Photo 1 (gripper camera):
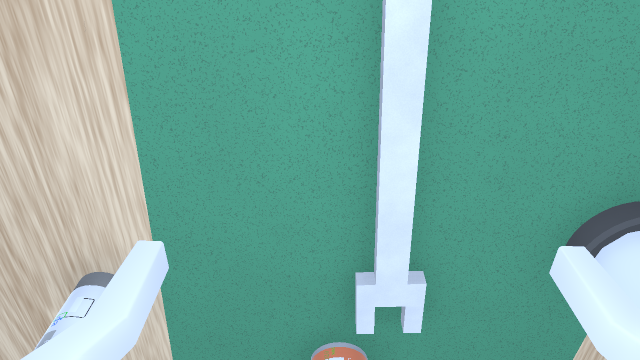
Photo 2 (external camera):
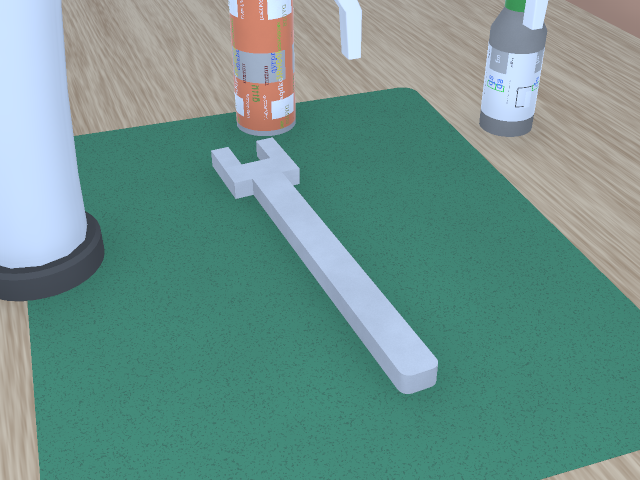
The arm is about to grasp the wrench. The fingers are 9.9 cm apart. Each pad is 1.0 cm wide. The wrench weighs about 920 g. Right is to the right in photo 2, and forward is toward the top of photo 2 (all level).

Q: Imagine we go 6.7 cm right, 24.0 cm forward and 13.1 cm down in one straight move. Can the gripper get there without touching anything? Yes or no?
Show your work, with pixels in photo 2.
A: Path of the gripper's tip: [445, 40] to [476, 81]
Height above the table: 17.9 cm to 4.9 cm
After 24.5 cm, a finger hits the bottle at [535, 38].
Answer: No
